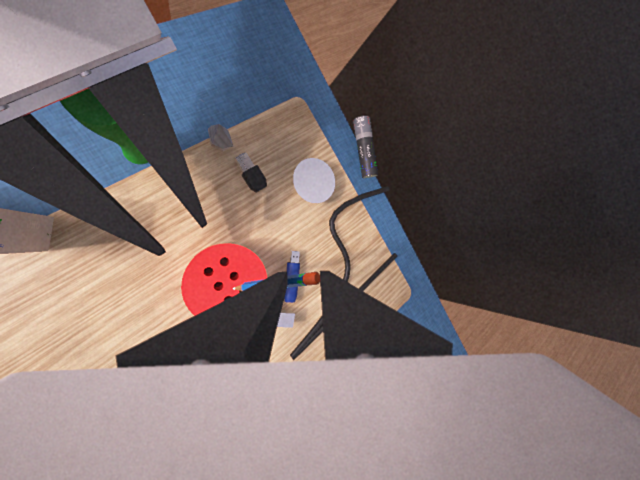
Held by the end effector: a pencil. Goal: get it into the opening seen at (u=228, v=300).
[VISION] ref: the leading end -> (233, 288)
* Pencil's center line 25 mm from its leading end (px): (251, 286)
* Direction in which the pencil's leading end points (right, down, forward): [-0.73, 0.19, 0.66]
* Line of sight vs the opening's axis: 12°
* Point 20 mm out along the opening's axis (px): (230, 305)
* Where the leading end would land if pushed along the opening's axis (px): (231, 285)
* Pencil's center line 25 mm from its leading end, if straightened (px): (236, 294)

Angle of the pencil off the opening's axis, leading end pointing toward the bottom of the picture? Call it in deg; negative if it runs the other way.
10

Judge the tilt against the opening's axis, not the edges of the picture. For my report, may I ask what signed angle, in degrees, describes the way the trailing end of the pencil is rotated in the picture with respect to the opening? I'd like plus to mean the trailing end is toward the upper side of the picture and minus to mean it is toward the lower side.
+10°

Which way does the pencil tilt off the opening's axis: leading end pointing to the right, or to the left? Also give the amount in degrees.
24° left

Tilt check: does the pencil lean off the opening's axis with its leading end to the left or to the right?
Left

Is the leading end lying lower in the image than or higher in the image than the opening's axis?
Higher

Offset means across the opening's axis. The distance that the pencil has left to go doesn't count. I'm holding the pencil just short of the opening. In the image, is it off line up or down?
up
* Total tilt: 27°
